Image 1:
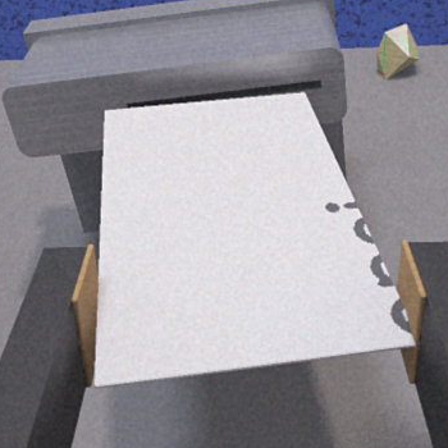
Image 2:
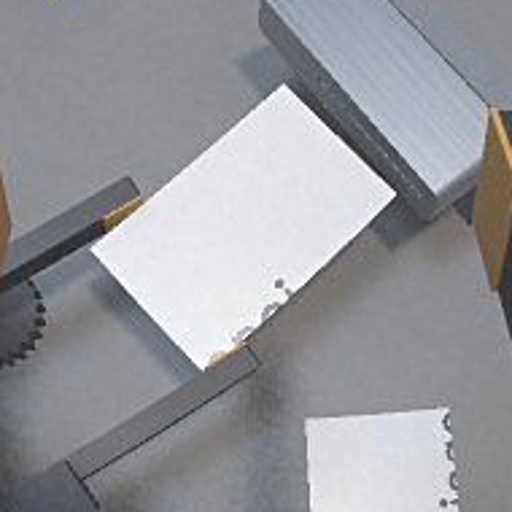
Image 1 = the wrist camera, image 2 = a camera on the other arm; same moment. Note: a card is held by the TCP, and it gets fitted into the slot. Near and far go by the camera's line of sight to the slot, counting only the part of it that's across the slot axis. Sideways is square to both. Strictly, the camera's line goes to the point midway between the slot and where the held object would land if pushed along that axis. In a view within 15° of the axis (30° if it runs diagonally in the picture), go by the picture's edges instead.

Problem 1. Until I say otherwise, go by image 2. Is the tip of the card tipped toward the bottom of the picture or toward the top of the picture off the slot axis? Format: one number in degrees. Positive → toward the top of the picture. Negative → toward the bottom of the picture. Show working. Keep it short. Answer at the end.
Tip at (339, 139)
50 mm back along its center line: (230, 238)
If it were straight, that would be at (217, 220)
The difference has a component of 21.7 px toward the bottom of the picture
At about 3.09 px/mm, that's 21.7 / 3.09 = 7.0 mm
Its back end leans asin(7.0 / 50) = 8° that way, so its tip points toward the top of the picture
=> +8
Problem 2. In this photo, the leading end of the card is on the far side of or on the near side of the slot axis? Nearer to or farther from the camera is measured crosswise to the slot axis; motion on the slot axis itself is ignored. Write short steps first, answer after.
Image 2: tip at (339, 139), slot at (368, 136)
Image 1: tip at (206, 102), slot at (223, 95)
Let g be the gap along the axis, d the offset away from image 2's camera, and s the offset downward in image 2
s ≈ -5.0 mm
In image 2 it looks 8.5 mm out along the axis: 0.94 g + 0.35 d = 8.5
In image 1 it looks 1.9 mm out along the axis: 0.48 g + 0.87 d + 0.11 s = 1.9
Solving: g = 10.1 mm, d = -2.7 mm
=> near side
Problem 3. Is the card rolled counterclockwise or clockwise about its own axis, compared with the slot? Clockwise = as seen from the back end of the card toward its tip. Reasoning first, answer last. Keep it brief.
Across its tip, its midline runs from (286, 87) to (393, 191)
Matched to the slot, that would run from (285, 90) to (395, 188)
So it's rolled about 6° clockwise
=> clockwise
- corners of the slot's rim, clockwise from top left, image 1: (126, 103), (321, 79), (321, 88), (128, 111)
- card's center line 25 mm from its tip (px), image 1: (217, 155)
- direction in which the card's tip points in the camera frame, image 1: [-0.13, -0.50, 0.86]
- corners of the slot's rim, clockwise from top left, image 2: (318, 77), (421, 195), (420, 198), (318, 80)
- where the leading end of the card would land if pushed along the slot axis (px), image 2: (362, 123)
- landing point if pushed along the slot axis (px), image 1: (207, 85)
